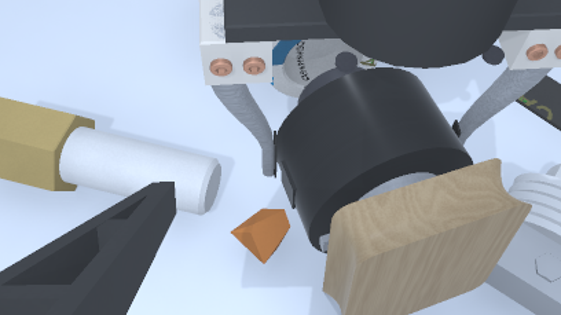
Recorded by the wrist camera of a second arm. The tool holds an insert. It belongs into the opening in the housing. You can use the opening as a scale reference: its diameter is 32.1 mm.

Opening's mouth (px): (325, 61)
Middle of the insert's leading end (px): (335, 94)
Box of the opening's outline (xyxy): [285, 32, 364, 88]
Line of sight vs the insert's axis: 54 deg
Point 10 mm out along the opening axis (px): (331, 81)
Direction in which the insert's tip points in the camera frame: [-0.36, -0.73, 0.58]
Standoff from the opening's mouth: 18.4 mm
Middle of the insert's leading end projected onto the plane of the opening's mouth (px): (323, 58)
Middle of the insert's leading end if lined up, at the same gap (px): (337, 98)
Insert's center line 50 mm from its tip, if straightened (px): (374, 214)

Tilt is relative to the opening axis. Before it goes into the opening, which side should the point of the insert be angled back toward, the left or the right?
It should be angled back toward the right.

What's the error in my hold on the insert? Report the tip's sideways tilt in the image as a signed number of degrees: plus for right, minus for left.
-8°

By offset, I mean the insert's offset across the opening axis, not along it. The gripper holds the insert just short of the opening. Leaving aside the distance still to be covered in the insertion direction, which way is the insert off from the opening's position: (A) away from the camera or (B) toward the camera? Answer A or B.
B
